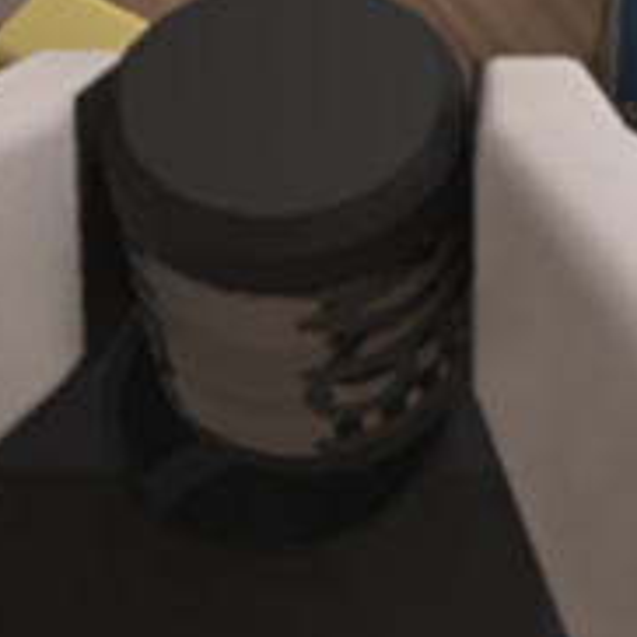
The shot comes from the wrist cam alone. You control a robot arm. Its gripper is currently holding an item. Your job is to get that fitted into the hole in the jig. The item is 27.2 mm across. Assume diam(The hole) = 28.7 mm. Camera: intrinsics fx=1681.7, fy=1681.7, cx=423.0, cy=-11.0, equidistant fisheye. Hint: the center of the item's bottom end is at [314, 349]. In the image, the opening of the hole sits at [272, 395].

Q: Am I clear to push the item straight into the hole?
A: No. Swing the item's back end 2.9 degrees left and 3.4 degrees towards the camera, pivoting on its bottom. Shift the item 5 mm left and 2 mm towards the camera. Then push it straight in.
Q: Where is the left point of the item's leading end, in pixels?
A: [184, 377]
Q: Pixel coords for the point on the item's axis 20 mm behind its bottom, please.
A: [295, 209]
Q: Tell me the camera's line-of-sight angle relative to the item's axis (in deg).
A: 33.4
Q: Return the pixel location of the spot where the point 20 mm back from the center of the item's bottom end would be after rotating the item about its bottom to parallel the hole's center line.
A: [285, 224]
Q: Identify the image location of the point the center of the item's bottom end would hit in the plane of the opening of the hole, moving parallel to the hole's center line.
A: [318, 368]
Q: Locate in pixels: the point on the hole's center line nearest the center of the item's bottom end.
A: [267, 376]
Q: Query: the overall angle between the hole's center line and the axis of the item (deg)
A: 4.5
